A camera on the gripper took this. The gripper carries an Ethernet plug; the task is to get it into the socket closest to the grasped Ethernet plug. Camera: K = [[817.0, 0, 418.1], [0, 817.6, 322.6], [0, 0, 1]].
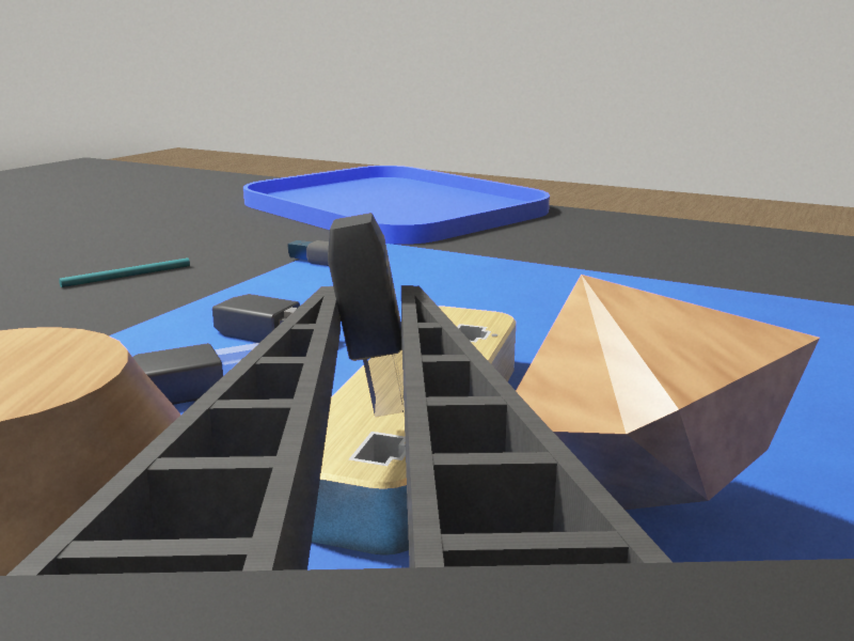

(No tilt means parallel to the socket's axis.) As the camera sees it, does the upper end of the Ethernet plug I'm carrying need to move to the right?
Yes

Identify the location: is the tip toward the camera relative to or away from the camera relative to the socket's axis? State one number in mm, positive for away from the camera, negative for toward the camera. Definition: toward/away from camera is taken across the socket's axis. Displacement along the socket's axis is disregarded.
5.8

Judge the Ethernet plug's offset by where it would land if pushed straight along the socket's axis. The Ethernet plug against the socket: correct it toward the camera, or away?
toward the camera

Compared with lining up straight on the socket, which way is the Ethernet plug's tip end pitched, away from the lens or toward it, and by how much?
Toward the lens, 3°

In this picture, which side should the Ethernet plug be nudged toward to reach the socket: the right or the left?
It should be nudged toward the left.

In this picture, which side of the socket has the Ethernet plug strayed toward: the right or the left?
It has strayed toward the right.

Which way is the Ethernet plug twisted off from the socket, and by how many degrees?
Counterclockwise, 20°

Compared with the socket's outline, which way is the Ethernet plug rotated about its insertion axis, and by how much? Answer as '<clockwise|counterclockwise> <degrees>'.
counterclockwise 20

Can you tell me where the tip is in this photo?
(389, 405)

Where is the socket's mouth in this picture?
(379, 448)

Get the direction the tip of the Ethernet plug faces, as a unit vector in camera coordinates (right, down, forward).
[0.18, 0.94, 0.29]

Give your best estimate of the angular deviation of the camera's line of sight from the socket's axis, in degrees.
61°

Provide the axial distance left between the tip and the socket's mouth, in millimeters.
7.9 mm

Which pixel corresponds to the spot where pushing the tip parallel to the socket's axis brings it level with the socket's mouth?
(389, 436)
